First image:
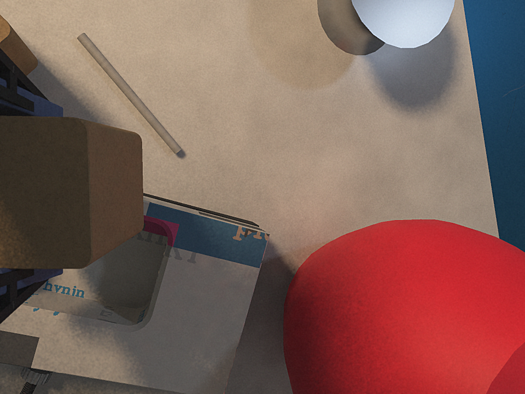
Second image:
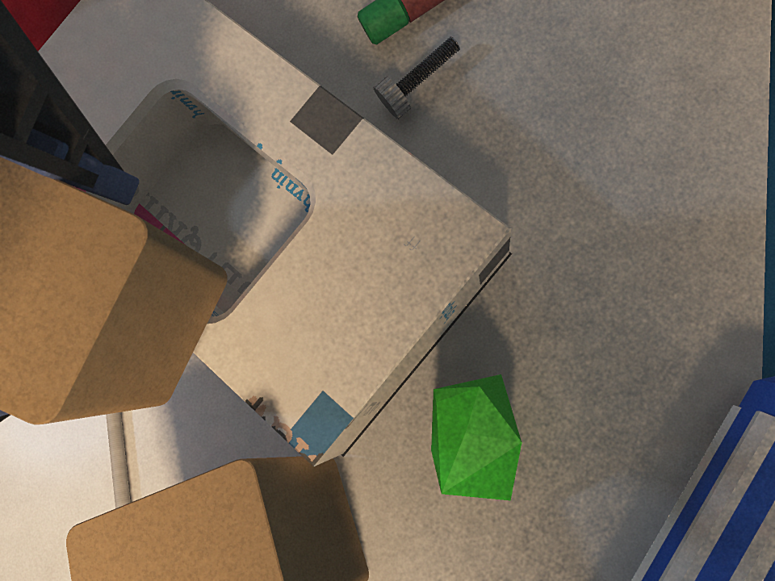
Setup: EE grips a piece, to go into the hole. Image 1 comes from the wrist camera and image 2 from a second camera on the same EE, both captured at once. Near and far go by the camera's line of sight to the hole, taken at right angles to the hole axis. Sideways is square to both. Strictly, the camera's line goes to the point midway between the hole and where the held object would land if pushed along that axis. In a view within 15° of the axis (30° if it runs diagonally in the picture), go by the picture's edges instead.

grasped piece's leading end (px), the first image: (72, 182)
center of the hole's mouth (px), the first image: (85, 262)
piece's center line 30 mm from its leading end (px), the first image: (23, 189)
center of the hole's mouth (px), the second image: (189, 196)
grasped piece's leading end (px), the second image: (106, 297)
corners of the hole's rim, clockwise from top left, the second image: (170, 76), (319, 196), (209, 327), (70, 197)
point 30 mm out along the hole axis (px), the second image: (116, 151)
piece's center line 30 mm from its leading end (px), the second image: (27, 278)
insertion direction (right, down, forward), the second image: [0.17, 0.14, 0.98]
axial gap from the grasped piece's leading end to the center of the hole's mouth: 13 mm
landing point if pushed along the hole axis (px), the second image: (140, 305)
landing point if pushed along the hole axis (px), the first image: (81, 182)

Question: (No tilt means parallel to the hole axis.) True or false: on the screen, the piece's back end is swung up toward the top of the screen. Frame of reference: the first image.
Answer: False

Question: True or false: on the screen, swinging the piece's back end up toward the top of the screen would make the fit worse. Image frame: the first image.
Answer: False

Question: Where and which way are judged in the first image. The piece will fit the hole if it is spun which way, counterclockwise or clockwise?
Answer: clockwise

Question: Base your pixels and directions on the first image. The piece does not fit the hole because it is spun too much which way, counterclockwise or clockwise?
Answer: counterclockwise

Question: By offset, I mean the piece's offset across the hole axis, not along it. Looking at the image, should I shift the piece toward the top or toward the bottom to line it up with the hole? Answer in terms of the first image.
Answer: Shift it toward the bottom of the image.

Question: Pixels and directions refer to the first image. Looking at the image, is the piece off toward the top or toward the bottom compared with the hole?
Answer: It's off toward the top of the image.

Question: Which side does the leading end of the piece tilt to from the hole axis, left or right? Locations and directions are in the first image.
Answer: right

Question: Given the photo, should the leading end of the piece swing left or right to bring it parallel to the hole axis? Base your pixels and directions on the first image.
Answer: left

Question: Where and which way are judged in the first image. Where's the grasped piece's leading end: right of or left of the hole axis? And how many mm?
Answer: 0 mm

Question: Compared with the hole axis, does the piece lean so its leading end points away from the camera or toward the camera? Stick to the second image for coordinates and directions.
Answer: away
